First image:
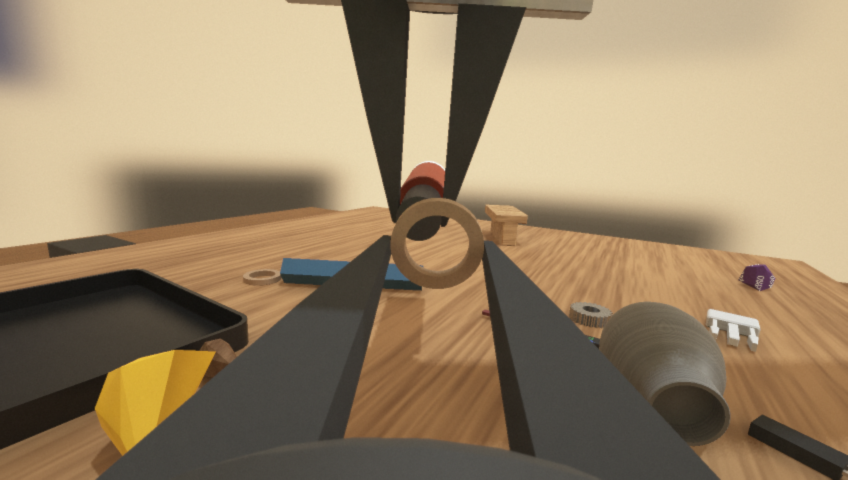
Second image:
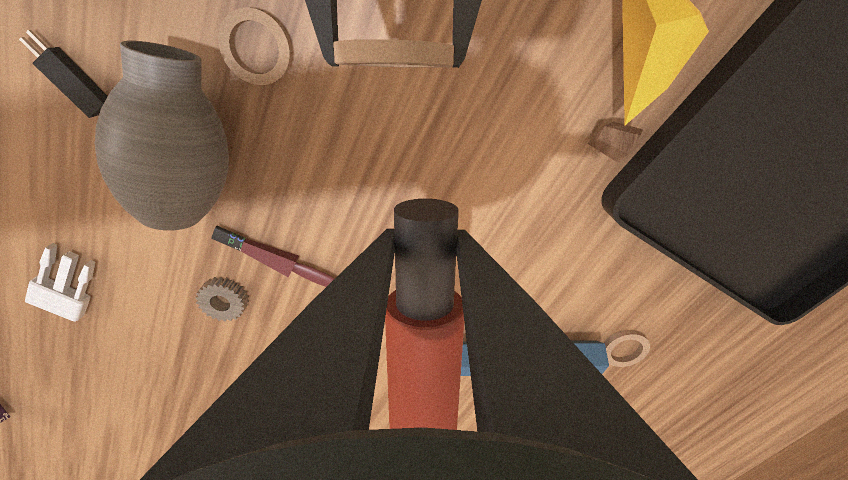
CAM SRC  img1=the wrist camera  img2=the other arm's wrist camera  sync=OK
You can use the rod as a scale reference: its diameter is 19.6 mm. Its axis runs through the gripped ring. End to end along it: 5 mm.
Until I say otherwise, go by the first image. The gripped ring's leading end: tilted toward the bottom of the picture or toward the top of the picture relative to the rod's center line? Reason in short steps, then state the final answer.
Leading end at [437, 241]
10 mm back along its center line: [436, 253]
If it were straight, that would be at [436, 251]
The difference has a component of 1.4 px toward the bottom of the picture
At about 3.14 px/mm, that's 1.4 / 3.14 = 0.4 mm
Its rear end leans asin(0.4 / 10) = 2° that way, so its leading end points toward the top of the picture
Answer: up
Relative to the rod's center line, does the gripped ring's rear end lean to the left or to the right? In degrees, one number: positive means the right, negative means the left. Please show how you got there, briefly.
Leading end at [437, 241]
10 mm back along its center line: [436, 253]
If it were straight, that would be at [436, 251]
The difference has a component of 0.5 px to the left
At about 3.32 px/mm, that's 0.5 / 3.32 = 0.2 mm
Its rear end leans asin(0.2 / 10) = 1° that way, so its leading end points to the right
Answer: -1
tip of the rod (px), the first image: [418, 219]
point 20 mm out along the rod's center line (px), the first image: [415, 231]
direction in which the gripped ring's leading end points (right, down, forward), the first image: [0.06, -0.33, 0.94]
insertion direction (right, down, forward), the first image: [0.05, -0.29, 0.96]
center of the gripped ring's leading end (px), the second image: [394, 65]
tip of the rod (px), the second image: [426, 209]
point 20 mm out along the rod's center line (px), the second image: [427, 142]
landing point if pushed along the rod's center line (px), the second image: [397, 212]
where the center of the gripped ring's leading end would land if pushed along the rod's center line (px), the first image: [438, 214]
